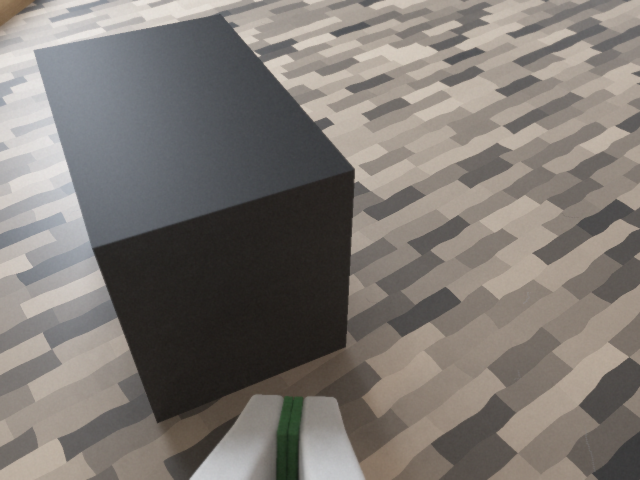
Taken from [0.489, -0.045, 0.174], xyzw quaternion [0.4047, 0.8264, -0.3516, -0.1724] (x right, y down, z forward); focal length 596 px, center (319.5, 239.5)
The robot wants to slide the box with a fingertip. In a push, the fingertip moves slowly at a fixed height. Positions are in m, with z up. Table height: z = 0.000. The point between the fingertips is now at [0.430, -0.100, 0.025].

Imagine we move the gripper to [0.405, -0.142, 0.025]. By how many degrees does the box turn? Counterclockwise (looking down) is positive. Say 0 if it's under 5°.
0
